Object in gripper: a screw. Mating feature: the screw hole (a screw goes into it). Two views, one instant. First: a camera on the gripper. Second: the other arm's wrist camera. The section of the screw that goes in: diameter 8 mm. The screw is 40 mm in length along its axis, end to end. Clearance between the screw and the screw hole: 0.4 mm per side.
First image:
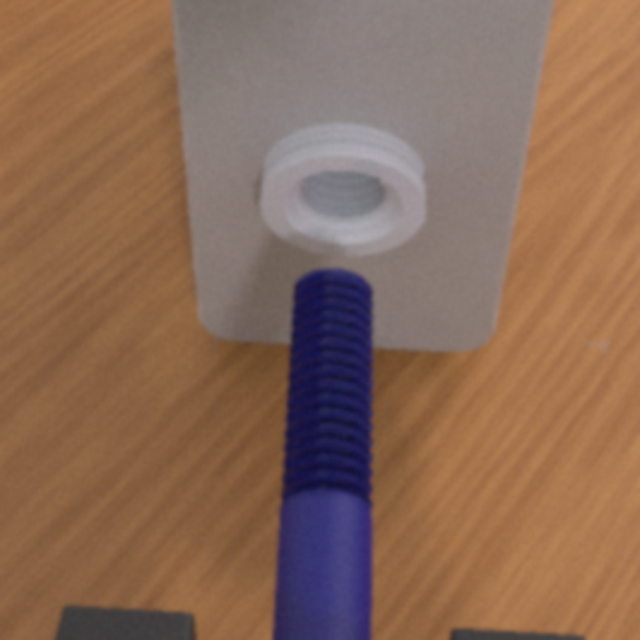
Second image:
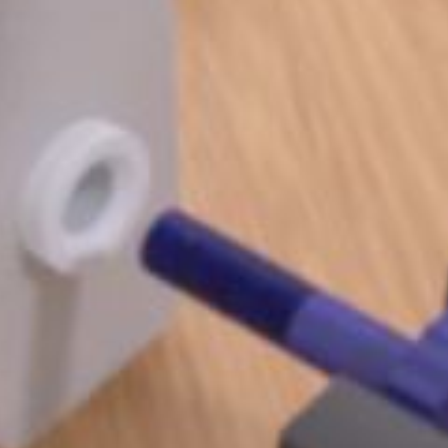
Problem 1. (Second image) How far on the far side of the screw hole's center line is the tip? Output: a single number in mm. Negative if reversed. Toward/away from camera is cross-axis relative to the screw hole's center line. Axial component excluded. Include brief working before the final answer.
The second image: tip at [160, 239], screw hole at [99, 205]
The first image: tip at [333, 289], screw hole at [342, 208]
Let g be the gap along the axis, d the offset away from the second image's camera, and s the offset downward in the second image
s ≈ -0.1 mm
In the second image it looks 7.5 mm out along the axis: 0.84 g + 0.54 d = 7.5
In the first image it looks -0.7 mm across the axis (right is positive): 0.62 d - 0.78 s = -0.7
Solving: g = 9.7 mm, d = -1.3 mm
=> -1.3
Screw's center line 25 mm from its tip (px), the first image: [324, 575]
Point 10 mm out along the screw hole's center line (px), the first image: [340, 297]
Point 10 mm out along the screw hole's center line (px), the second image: [166, 243]
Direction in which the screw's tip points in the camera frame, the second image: [-0.78, -0.50, 0.38]
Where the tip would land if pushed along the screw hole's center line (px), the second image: [94, 201]
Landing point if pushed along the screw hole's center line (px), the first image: [336, 201]
